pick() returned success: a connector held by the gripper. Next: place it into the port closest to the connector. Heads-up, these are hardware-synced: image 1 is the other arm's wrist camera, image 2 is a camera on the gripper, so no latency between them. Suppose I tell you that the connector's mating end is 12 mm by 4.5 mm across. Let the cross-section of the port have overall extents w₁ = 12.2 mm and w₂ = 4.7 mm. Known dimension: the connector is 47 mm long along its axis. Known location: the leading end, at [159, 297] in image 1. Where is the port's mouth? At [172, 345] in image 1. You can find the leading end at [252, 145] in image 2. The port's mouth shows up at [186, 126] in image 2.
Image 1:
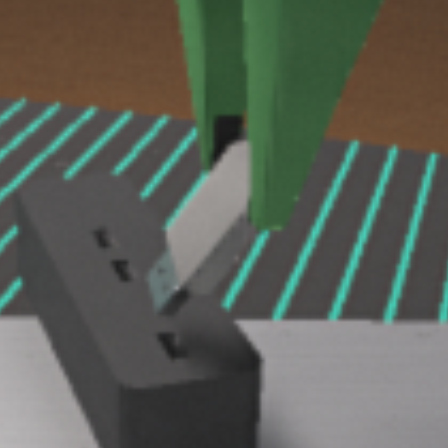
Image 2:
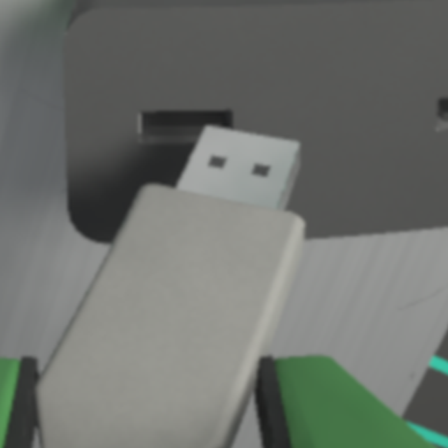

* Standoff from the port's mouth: 8.9 mm
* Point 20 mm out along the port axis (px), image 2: [193, 193]
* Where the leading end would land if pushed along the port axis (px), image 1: [158, 330]
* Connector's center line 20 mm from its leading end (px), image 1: [204, 240]
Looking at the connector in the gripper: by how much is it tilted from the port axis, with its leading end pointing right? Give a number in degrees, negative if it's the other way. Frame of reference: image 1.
-29.2
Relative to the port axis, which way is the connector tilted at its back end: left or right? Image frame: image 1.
Right
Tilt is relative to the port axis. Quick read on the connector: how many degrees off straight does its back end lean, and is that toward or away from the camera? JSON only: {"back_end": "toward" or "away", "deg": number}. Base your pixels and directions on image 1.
{"back_end": "toward", "deg": 14.4}
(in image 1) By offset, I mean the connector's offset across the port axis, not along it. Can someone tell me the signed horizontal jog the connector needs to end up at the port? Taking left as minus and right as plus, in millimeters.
+3.4 mm
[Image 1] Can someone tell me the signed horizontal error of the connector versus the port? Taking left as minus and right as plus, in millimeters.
-3.4 mm
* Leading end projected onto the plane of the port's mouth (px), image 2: [245, 118]
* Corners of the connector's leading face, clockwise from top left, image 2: [205, 124], [301, 141], [300, 165], [206, 148]
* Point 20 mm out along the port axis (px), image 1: [174, 268]
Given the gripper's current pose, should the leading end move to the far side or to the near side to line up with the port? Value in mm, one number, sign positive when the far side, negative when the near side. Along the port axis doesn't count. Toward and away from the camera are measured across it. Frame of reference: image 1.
-7.0
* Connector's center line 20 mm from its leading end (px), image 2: [200, 271]
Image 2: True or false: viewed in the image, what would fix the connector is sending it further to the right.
False
